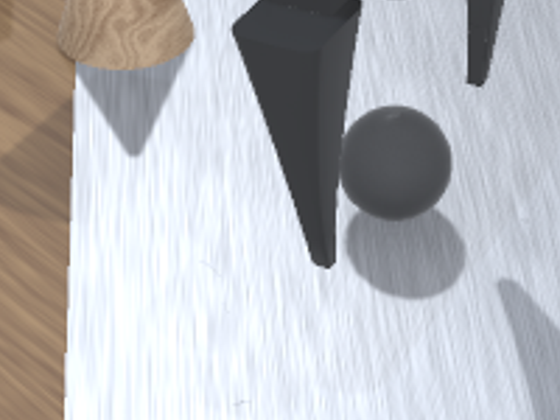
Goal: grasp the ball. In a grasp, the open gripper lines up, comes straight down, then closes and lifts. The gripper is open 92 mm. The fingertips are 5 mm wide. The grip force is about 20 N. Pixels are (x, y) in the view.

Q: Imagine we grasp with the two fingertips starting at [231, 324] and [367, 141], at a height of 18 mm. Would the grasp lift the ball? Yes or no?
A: No
